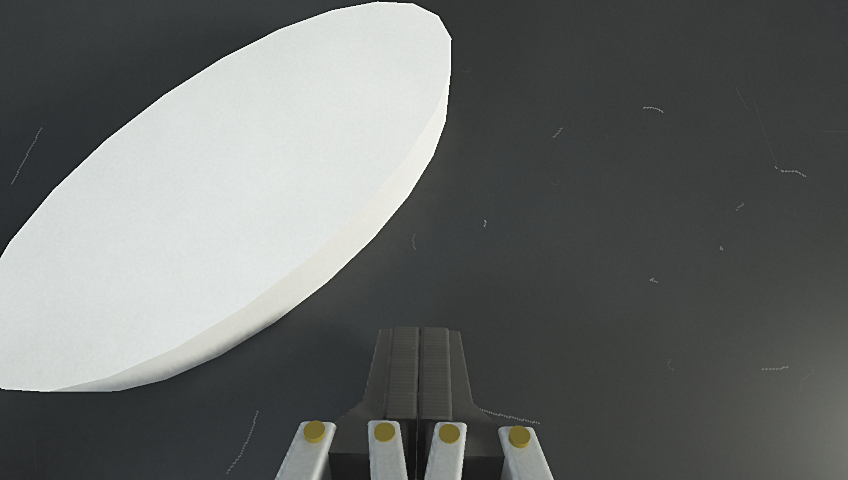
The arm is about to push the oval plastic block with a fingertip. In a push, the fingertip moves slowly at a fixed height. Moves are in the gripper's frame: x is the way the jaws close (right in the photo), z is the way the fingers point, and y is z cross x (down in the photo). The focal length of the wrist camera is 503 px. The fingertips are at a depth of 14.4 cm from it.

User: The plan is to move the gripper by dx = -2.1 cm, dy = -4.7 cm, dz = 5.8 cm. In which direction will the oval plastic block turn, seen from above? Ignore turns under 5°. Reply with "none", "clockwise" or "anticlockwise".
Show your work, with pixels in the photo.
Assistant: The push goes from (418, 359) to (361, 125).
In the photo, it goes mostly up.
The center of mass is at (249, 193). Projected to the push's height, it's at (252, 196).
The push's line passes right of the center of mass.
Pushing up, right of the center of mass, turns it counterclockwise.
Answer: anticlockwise

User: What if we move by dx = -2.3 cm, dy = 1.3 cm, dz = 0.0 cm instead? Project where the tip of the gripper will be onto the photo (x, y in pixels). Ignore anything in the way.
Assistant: (340, 387)

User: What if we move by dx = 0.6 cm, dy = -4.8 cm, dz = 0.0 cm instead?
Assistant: (446, 217)
